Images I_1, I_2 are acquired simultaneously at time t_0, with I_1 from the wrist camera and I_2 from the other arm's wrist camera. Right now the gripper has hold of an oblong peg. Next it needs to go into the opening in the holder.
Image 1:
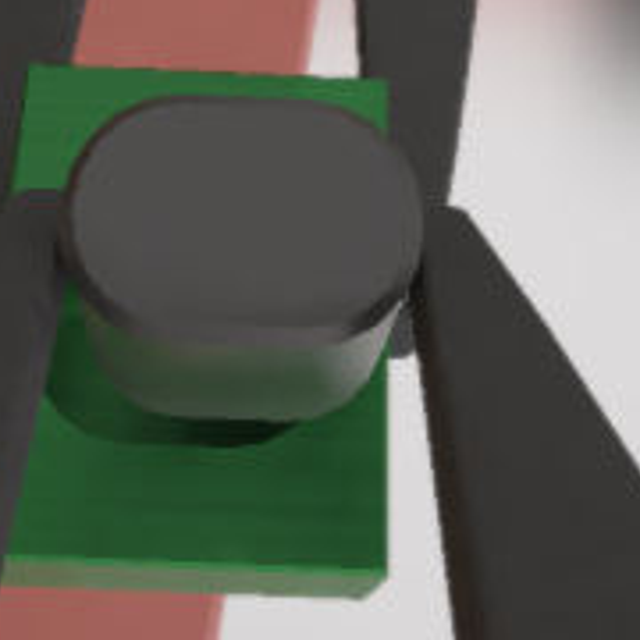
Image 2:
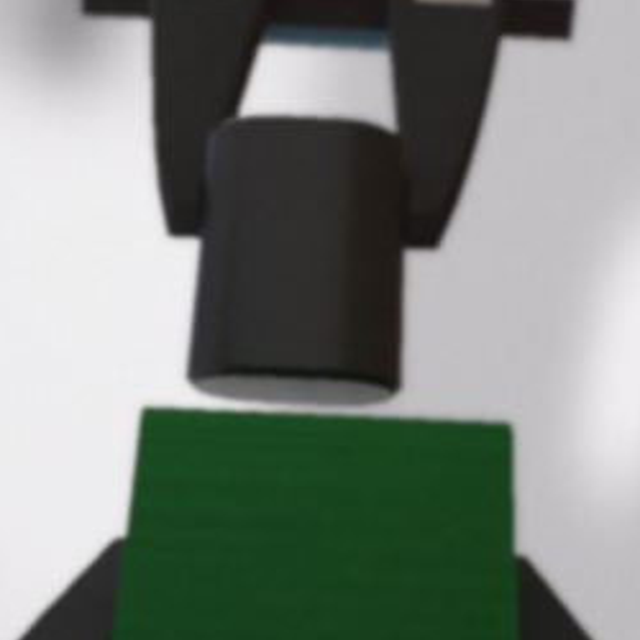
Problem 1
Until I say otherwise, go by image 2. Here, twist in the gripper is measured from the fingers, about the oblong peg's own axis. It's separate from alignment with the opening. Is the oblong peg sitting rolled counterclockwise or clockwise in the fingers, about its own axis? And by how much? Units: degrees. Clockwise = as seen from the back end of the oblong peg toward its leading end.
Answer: 0 degrees
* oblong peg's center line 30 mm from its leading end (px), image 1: [240, 234]
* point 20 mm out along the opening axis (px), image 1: [180, 283]
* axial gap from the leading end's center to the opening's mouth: 7.5 mm
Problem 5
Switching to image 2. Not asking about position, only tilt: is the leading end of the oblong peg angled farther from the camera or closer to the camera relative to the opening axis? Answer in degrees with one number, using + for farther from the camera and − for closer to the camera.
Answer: 0
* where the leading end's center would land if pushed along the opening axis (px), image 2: [289, 450]
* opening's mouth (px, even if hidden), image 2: [330, 452]
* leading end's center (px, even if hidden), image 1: [237, 312]
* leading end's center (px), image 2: [293, 392]
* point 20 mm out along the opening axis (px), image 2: [337, 304]
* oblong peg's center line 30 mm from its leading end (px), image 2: [306, 184]
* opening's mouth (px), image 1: [183, 328]
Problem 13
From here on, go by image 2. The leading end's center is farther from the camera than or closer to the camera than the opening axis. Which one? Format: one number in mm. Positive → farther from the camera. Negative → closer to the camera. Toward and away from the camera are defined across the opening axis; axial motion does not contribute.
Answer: -0.2
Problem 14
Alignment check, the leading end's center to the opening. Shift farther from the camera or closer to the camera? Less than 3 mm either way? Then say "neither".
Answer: neither
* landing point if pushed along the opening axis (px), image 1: [236, 328]
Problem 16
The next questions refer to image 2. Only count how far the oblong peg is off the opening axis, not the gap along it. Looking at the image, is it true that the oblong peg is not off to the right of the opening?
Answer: Yes
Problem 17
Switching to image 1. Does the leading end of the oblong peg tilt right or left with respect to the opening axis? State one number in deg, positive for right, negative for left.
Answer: 0
